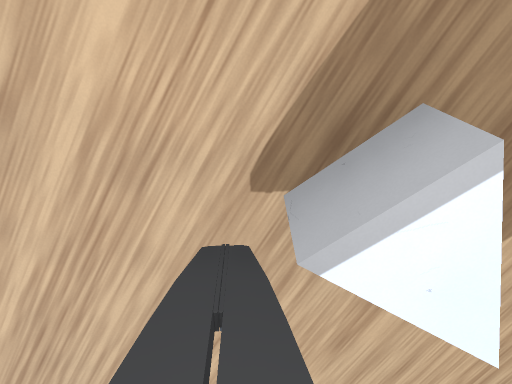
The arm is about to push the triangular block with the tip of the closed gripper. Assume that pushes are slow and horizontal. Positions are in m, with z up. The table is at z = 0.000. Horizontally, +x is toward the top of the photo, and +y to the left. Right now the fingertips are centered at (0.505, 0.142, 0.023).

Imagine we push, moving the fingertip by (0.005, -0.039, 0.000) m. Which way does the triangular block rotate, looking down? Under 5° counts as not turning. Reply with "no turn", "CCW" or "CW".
CW
